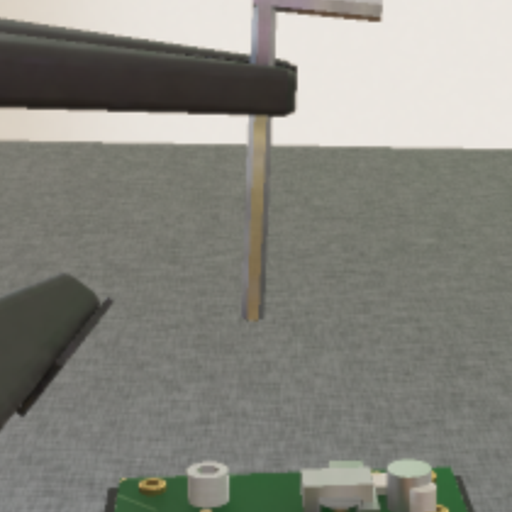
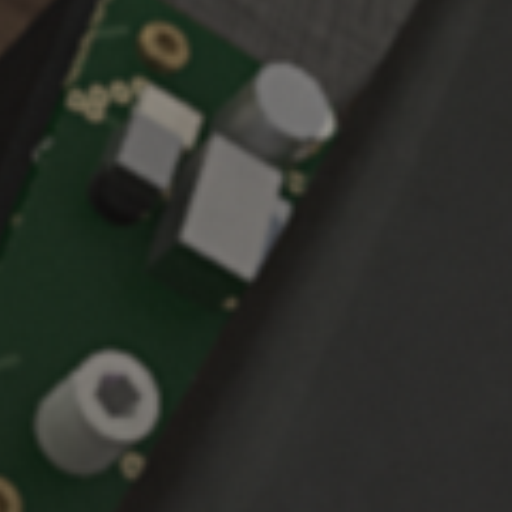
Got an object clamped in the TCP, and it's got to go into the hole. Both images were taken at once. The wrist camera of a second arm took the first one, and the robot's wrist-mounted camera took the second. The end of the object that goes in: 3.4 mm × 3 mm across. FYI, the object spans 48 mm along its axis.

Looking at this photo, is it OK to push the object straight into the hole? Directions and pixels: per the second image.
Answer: Not yet. Swing the object's back end 2° toward the bottom of the picture and 3° to the near side, pivoting on its tip. Move the object 3 mm toward the bottom of the picture and 7 mm to the near side. Then push it straight in.
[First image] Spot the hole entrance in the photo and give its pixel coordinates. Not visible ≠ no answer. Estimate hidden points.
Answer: x=207, y=470
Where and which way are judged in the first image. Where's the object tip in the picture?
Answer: x=252, y=318
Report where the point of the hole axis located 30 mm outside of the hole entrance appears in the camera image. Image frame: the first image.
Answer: x=198, y=286
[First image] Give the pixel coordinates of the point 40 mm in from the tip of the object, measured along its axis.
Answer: x=263, y=45
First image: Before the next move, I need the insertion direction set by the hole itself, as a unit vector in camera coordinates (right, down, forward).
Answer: [-0.05, 0.91, 0.41]
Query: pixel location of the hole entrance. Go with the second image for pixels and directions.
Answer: x=118, y=395
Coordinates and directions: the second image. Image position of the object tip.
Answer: x=350, y=123
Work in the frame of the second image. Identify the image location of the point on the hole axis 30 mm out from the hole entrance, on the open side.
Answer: x=378, y=168
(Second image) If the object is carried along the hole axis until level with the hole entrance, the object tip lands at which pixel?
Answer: x=145, y=305
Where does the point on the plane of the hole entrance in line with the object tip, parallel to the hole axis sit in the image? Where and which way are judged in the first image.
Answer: x=257, y=468
